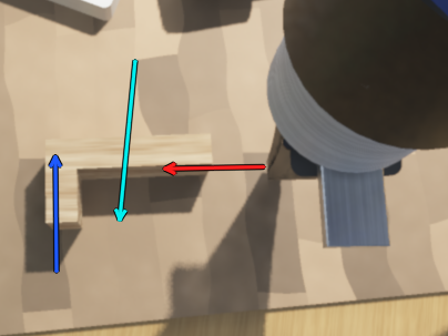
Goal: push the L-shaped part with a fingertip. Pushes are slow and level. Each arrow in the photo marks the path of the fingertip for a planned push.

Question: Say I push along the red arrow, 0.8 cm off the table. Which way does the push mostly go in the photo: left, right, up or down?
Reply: left

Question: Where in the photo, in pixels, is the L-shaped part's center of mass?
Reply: (113, 167)

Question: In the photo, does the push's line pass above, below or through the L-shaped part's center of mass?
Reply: Through it

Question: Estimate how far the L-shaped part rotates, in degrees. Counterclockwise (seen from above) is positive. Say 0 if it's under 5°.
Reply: 0
